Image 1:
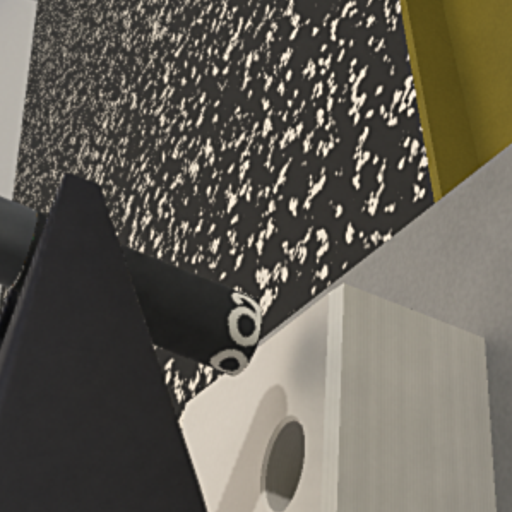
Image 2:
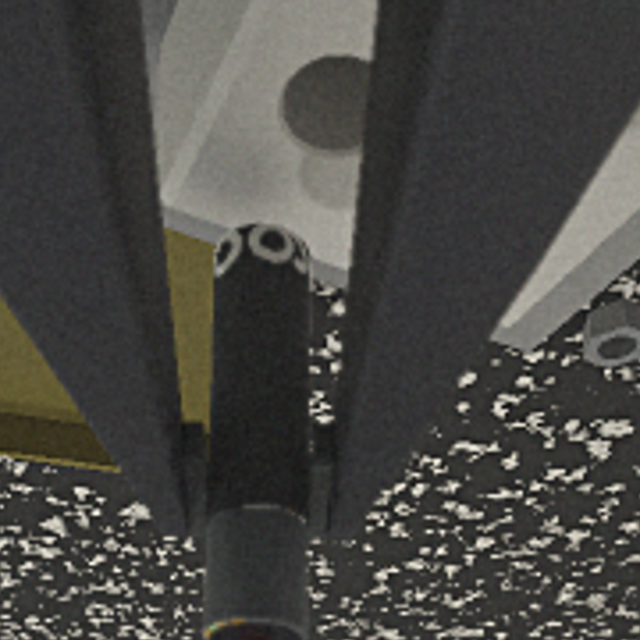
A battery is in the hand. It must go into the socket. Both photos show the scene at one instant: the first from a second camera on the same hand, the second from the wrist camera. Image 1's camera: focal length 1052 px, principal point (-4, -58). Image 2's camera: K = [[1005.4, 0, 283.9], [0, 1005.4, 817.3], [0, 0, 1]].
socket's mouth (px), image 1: (282, 464)
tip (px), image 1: (245, 337)
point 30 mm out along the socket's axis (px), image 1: (59, 378)
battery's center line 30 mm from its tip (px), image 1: (36, 254)
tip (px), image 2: (262, 256)
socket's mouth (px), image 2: (337, 109)
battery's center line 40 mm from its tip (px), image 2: (256, 603)
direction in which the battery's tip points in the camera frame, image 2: [0.01, -0.98, 0.18]
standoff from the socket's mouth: 7.2 mm
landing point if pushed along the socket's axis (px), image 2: (262, 198)
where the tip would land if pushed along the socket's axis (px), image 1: (295, 356)
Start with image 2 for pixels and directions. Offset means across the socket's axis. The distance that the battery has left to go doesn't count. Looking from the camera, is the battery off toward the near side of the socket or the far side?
Far side
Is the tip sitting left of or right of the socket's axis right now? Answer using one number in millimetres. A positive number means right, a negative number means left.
-7.8
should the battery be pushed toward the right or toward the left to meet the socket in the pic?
toward the right
